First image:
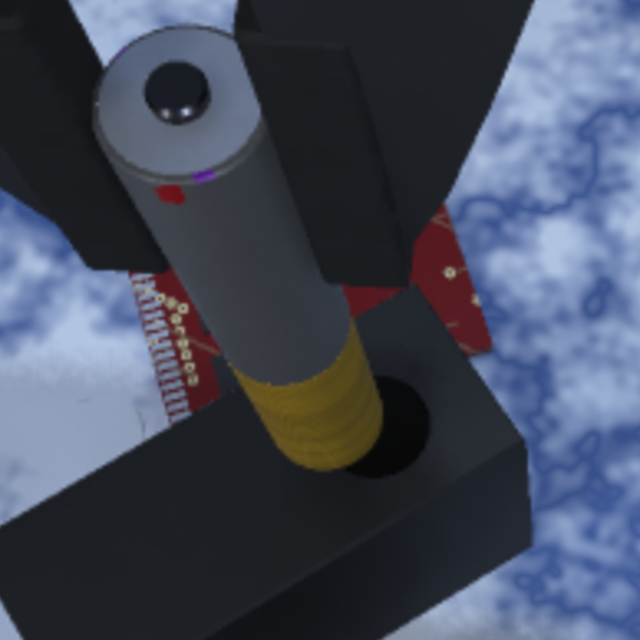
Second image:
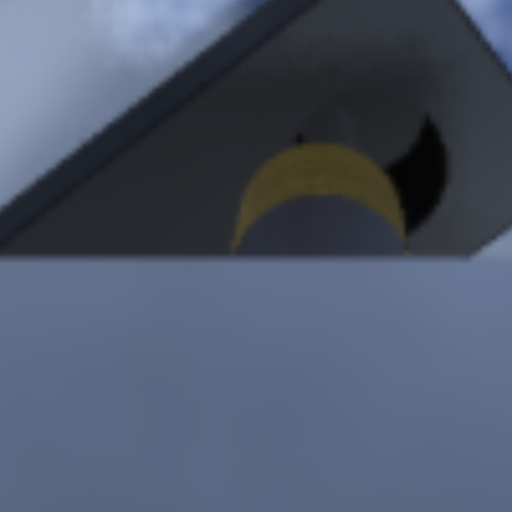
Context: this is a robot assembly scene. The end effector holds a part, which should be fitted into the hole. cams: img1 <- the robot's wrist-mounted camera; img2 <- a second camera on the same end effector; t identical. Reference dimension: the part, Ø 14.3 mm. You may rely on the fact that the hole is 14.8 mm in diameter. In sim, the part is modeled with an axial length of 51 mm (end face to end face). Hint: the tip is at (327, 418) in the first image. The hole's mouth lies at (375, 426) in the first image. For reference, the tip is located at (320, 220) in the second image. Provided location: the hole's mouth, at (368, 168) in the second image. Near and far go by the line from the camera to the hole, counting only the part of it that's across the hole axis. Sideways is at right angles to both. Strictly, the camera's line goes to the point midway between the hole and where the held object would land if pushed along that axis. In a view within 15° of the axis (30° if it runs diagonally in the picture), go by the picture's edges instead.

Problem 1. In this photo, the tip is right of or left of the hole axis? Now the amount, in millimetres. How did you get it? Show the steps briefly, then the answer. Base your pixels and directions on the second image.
Tip at (320, 220), hole at (368, 168)
Gap along the axis ≈ 7.4 mm
Pushed straight in, it lands at (320, 201)
Its miss has a component of 48.3 px left
Scale that way ≈ 10.73 px/mm
Offset = 48.3 / 10.73 = 4.5 mm
Answer: left, 4.5 mm

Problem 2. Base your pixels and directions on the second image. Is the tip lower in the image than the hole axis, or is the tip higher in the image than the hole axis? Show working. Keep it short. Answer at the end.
Tip at (320, 220), hole at (368, 168)
Gap along the axis ≈ 7.4 mm
Pushed straight in, it lands at (320, 201)
Its miss has a component of 32.4 px down in the image
Scale that way ≈ 10.47 px/mm
Offset = 32.4 / 10.47 = 3.1 mm
Answer: lower
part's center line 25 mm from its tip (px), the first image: (271, 297)
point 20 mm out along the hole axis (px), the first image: (344, 341)
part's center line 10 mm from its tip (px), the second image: (320, 249)
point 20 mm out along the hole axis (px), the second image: (376, 220)
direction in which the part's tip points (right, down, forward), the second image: [-0.01, -0.26, 0.97]
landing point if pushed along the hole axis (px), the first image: (339, 445)

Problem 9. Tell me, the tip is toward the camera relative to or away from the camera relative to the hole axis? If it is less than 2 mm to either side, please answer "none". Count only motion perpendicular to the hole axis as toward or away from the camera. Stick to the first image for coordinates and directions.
none
